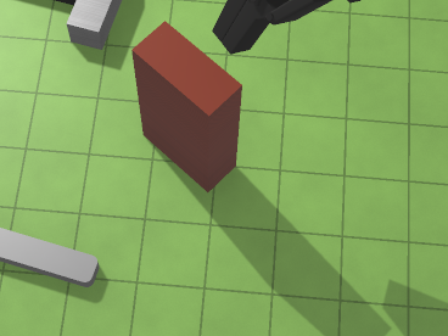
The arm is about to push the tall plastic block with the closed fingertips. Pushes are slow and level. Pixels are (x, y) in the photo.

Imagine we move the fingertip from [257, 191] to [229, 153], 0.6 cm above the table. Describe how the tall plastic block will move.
It slides, and turns counterclockwise by about 15° (seen from above).
